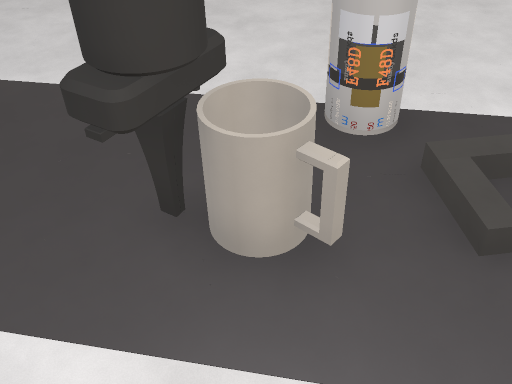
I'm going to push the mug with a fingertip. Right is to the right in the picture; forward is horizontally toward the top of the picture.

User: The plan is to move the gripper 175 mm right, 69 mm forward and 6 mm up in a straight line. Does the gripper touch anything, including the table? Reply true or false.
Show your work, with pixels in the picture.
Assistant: Path of the gripper's tip: (173, 211) to (404, 144)
Height above the table: 7 mm to 13 mm
After 9 mm, a finger hits the mug at (201, 98).
Answer: true
